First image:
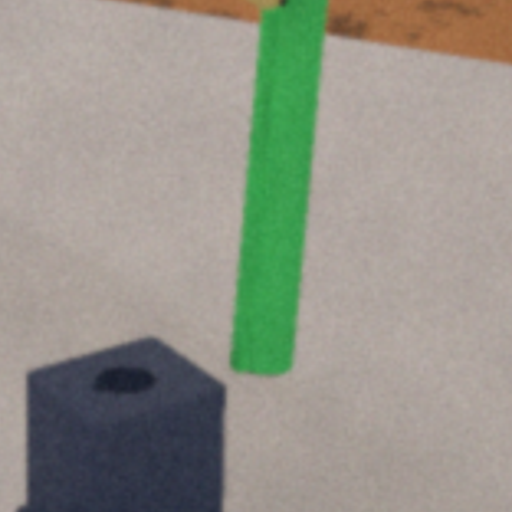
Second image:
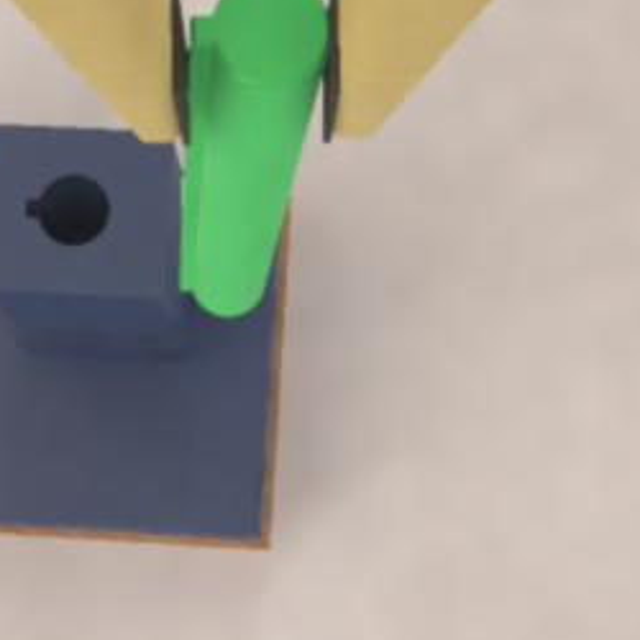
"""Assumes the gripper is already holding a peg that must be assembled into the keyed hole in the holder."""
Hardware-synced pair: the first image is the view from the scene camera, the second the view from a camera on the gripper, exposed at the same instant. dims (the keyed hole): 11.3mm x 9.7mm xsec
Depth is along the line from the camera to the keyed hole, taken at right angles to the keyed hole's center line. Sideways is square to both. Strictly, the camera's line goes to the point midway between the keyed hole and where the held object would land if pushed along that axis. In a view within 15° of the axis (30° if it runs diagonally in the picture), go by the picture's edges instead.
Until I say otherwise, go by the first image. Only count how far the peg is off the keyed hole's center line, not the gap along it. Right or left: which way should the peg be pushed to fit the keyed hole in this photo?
It should be pushed to the left.
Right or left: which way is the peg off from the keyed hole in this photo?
It's off to the right.
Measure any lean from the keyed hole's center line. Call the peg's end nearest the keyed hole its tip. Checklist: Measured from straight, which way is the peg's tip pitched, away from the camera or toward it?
The tip is pitched 4° toward the camera.
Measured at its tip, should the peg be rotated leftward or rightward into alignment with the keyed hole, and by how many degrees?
Rightward, 4°
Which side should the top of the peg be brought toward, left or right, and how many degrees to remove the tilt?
Left, 4°
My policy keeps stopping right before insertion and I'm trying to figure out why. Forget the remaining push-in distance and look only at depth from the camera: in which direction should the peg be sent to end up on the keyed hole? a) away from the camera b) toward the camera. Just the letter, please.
b
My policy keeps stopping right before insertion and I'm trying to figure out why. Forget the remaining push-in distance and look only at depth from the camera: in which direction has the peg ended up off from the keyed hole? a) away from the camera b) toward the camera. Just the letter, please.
a
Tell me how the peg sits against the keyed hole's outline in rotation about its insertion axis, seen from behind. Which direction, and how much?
Counterclockwise, 5 degrees
